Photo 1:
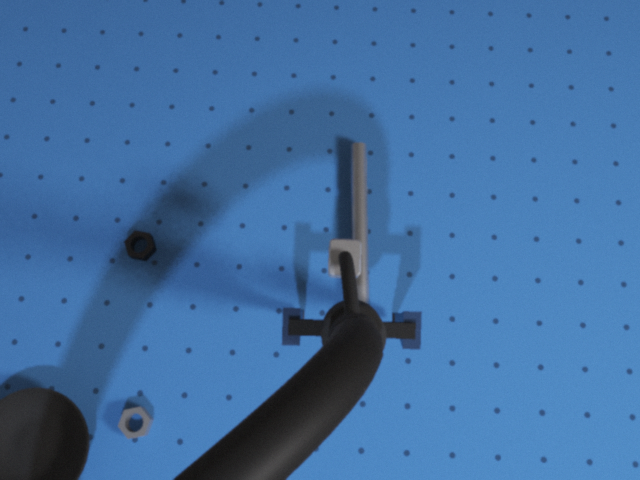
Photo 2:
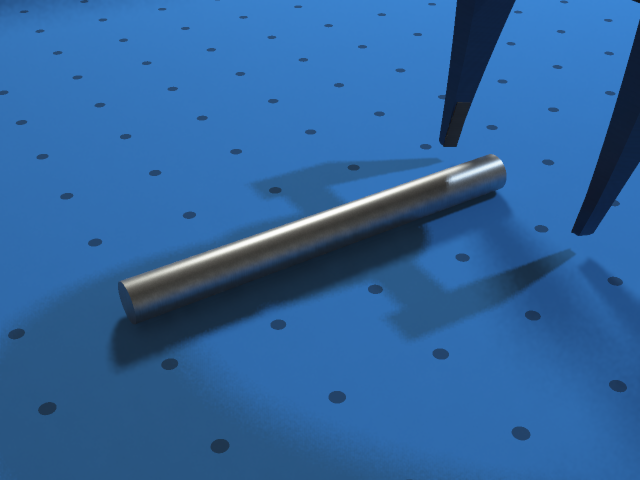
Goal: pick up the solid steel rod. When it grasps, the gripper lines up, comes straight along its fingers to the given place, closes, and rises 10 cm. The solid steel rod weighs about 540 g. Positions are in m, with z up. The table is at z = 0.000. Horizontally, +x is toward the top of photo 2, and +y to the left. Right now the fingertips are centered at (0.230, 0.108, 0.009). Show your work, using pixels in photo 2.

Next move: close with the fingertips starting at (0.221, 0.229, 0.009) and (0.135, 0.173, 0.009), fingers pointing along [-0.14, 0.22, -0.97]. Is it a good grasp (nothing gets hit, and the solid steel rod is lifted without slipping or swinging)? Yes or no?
Open fingertips: (285, 194) and (403, 295)
Their height above the table: 0.009 m
Way in: clear.
The fingers overlap it by 0.013 m from their tips.
Width at the pads: 0.020 m
Once gripped, the pads press on it head-on.
Weight: about 540 g
Center of mass: (331, 229)
The pads can hold that.
Answer: Yes
